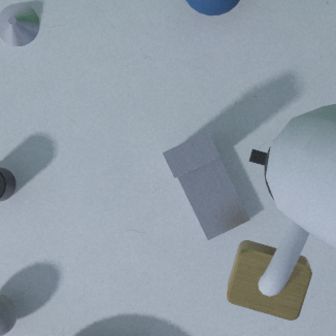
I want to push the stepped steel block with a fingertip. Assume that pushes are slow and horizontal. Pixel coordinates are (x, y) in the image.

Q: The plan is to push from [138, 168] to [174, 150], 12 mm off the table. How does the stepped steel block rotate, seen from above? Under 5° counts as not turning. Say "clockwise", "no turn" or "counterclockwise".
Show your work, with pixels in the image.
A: In the image, it goes mostly right.
The center of mass is at [199, 169].
The push's line passes above the center of mass.
Pushing right, above the center of mass, turns it clockwise.
Answer: clockwise
